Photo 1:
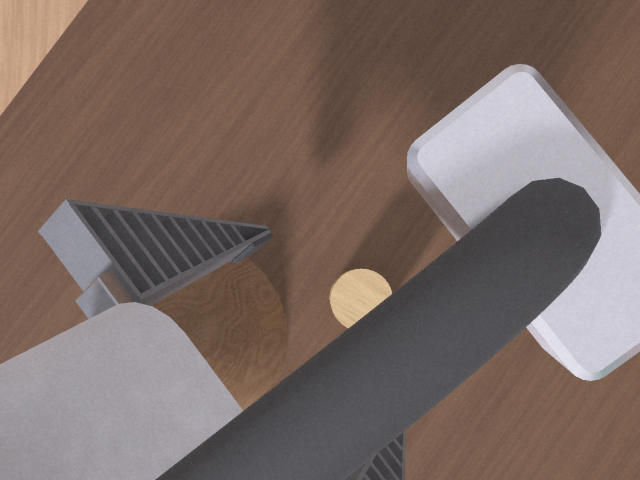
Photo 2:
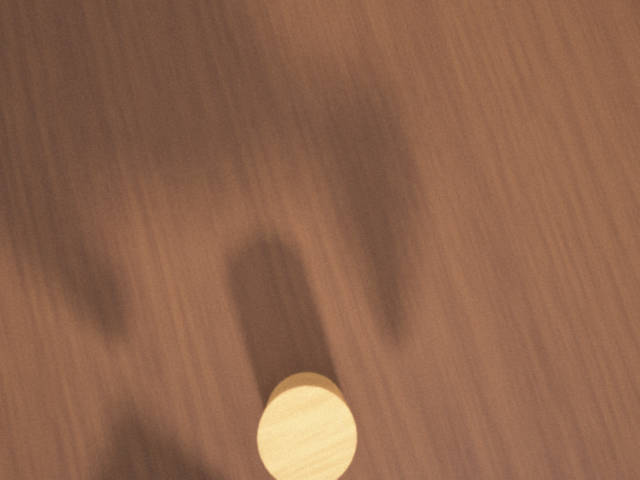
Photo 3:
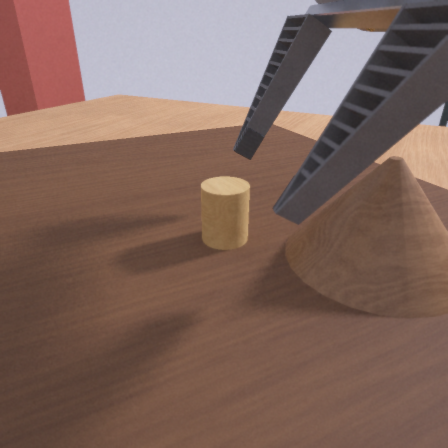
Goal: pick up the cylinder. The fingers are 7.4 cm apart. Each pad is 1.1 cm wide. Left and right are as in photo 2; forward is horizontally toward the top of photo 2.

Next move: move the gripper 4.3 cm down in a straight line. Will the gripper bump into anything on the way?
Yes.
